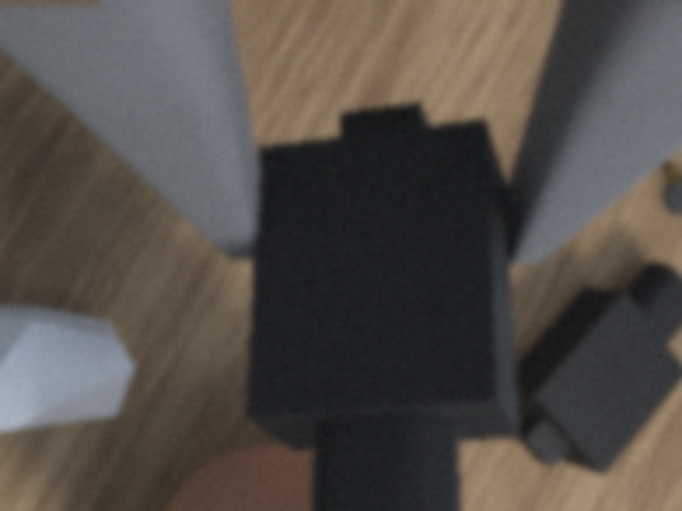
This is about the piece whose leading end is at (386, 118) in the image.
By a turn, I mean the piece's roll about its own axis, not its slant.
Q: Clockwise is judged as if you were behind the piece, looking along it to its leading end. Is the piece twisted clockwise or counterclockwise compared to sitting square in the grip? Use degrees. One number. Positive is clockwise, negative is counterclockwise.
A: -15.4
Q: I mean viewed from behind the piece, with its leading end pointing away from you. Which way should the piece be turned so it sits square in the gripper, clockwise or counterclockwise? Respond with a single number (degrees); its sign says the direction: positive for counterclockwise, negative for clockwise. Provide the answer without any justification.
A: -15.4
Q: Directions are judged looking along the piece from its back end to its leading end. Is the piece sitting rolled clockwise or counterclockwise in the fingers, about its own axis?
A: Counterclockwise
